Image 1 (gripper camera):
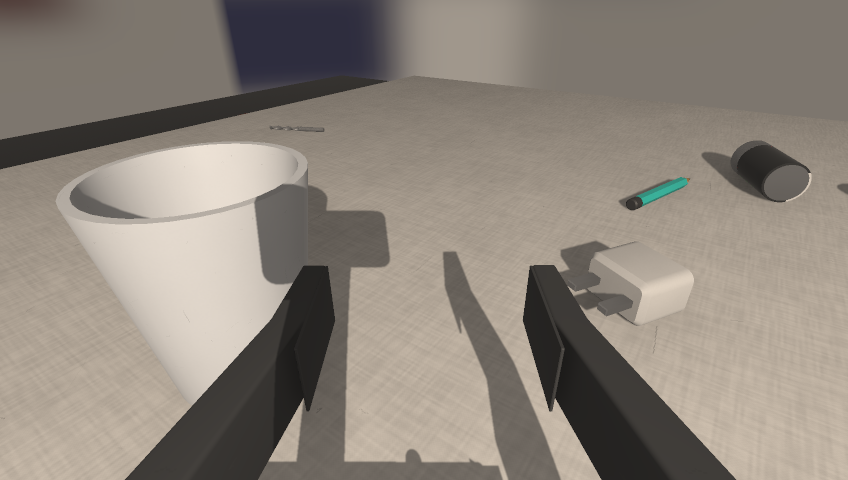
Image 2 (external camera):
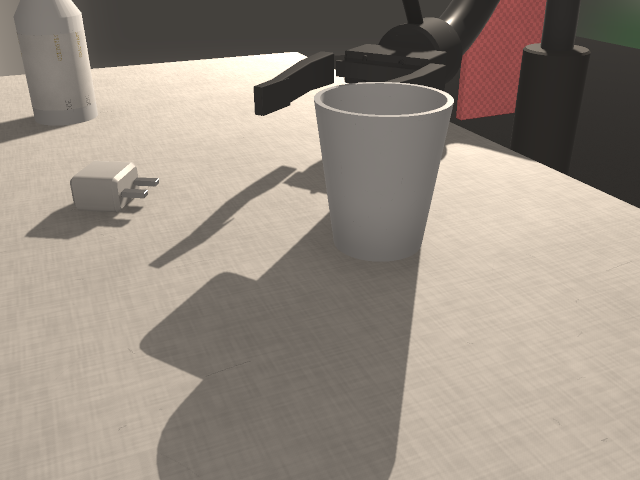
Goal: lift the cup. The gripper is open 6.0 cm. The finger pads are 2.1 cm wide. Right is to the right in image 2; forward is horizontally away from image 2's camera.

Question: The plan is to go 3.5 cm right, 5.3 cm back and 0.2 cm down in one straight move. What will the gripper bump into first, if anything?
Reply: The cup
